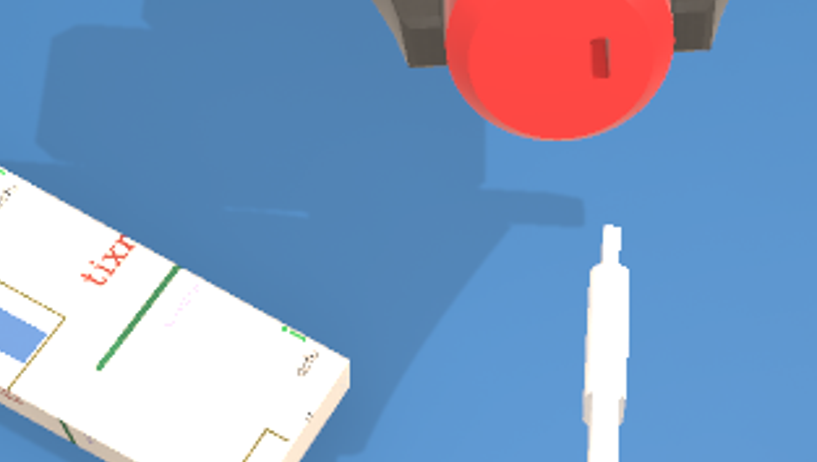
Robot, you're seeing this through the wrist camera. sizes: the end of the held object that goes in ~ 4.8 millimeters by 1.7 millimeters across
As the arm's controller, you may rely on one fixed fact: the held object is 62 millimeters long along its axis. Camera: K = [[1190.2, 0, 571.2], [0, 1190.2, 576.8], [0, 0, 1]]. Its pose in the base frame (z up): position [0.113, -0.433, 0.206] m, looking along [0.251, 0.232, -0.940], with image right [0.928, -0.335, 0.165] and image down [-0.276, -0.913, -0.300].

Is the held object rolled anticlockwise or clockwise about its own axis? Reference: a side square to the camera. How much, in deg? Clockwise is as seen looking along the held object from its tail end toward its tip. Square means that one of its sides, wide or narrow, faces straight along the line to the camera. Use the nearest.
3° clockwise

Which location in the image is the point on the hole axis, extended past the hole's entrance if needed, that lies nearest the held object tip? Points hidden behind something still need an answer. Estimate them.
(612, 191)

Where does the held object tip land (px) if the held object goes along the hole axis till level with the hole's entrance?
(598, 110)

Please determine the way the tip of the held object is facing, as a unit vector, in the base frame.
[0.39, 0.92, -0.08]

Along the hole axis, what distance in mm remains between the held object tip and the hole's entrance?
20 mm

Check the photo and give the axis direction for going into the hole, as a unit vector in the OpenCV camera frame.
[-0.05, -0.87, 0.48]

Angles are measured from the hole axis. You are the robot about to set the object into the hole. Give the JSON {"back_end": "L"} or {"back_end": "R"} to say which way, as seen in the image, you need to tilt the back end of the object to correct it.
{"back_end": "R"}

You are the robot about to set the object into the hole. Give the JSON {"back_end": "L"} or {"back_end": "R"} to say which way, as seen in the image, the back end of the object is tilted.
{"back_end": "L"}

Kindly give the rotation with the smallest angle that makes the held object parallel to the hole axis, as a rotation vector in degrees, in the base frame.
[-6, 3, 4]

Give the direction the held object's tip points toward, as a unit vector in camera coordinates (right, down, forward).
[0.04, -0.92, 0.39]

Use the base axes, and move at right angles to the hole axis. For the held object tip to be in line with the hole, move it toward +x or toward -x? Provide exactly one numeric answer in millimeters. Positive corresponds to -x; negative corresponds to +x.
1

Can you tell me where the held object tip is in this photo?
(610, 240)

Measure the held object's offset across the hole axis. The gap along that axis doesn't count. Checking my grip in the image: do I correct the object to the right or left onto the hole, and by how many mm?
Right, 1 mm

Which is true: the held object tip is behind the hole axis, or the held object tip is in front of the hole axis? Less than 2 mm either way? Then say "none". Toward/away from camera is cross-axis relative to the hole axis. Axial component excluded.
Behind

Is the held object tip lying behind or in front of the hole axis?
Behind

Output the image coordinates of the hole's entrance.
(600, 58)

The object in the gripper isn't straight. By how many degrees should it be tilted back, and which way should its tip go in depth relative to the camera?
6°, tip away from the camera

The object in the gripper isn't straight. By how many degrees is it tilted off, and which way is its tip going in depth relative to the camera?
6°, tip toward the camera

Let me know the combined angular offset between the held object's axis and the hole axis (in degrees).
8
